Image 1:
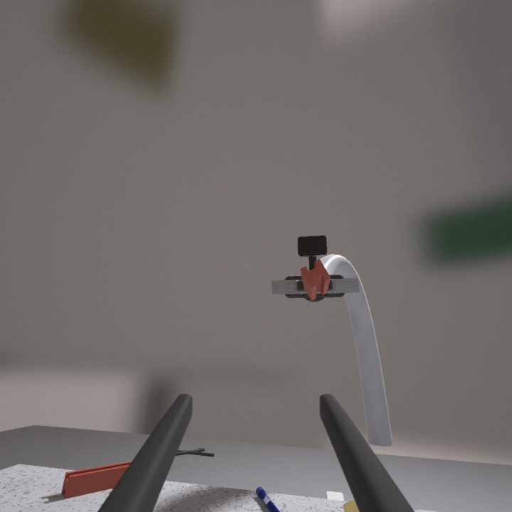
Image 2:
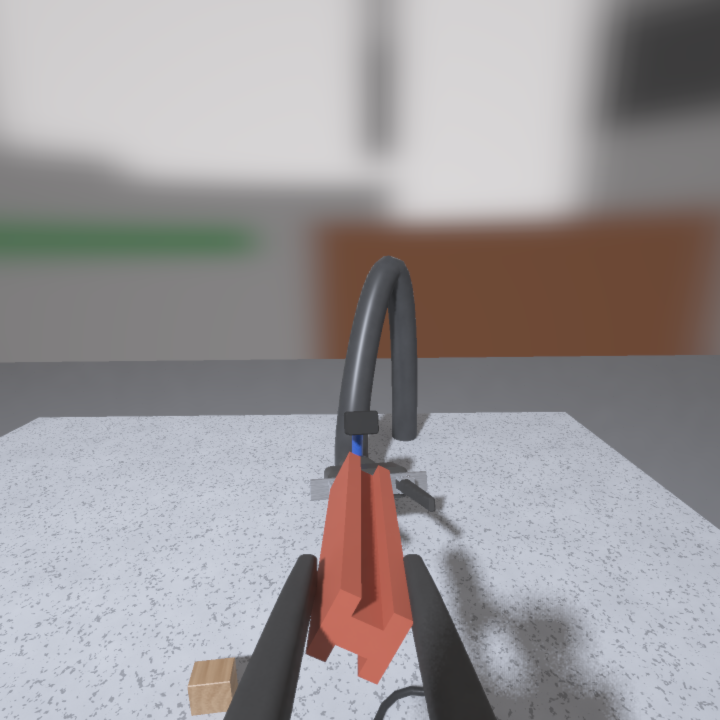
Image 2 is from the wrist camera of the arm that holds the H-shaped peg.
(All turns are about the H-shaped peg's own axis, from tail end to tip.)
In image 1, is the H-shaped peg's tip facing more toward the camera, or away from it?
Toward
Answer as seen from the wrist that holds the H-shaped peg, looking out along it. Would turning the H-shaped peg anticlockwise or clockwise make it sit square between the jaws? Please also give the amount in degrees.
Anticlockwise, 26°
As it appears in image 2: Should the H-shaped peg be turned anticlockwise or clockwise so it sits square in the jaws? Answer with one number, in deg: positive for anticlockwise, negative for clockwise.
26
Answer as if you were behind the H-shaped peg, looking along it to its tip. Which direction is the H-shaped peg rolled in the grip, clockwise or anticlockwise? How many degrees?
Clockwise, 26°
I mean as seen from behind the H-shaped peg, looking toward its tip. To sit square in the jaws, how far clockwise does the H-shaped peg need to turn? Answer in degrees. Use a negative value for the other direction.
-26
